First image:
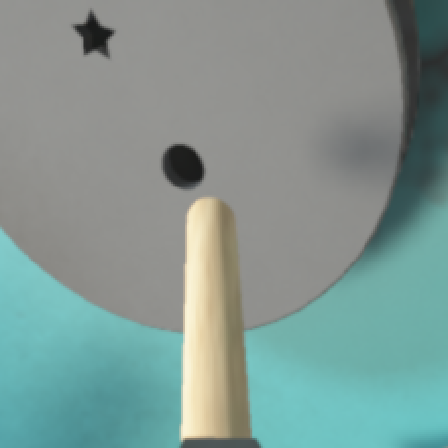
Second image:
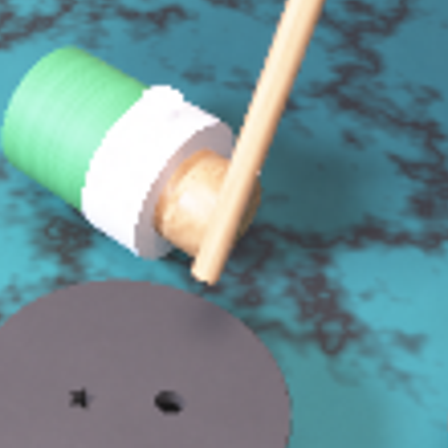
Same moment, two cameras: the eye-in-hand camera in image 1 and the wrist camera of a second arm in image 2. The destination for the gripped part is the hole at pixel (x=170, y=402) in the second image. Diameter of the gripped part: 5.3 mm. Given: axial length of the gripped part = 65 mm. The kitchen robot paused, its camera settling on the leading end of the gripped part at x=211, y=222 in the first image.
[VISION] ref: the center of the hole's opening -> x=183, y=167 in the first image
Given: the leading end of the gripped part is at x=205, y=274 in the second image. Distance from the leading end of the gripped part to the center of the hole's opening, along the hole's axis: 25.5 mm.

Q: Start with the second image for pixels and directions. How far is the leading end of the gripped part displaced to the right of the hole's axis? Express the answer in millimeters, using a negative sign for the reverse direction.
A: 1.1
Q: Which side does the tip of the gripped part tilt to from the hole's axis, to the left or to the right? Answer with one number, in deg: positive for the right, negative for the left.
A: -6
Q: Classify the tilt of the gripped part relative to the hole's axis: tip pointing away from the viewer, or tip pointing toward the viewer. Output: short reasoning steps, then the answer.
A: Tip at x=205, y=274
30 mm back along its center line: x=261, y=124
If it were straight, that would be at x=237, y=142
The difference has a component of 27.2 px away from the viewer
At about 3.69 px/mm, that's 27.2 / 3.69 = 7.4 mm
Its back end leans asin(7.4 / 30) = 14° that way, so its tip points toward the viewer
Answer: Toward
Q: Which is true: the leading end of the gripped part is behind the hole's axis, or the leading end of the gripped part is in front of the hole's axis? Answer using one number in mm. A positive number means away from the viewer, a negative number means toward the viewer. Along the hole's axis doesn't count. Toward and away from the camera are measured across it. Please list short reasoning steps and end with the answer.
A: The second image: tip at x=205, y=274, hole at x=170, y=402
The first image: tip at x=211, y=222, hole at x=183, y=167
Let g be the gap along the axis, d the offset away from the second image's camera, and s the offset to the right in the second image
s ≈ 1.1 mm
In the second image it looks 24.6 mm out along the axis: 0.62 g + 0.78 d = 24.6
In the first image it looks 1.9 mm out along the axis: 0.42 g - 0.82 d + 0.38 s = 1.9
Solving: g = 25.5 mm, d = 11.3 mm
Answer: 11.3
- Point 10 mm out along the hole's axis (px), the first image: x=160, y=192
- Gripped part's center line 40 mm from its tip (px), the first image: x=216, y=417
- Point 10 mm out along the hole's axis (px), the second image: x=177, y=370
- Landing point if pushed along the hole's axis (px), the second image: x=185, y=361
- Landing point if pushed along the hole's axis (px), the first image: x=262, y=151
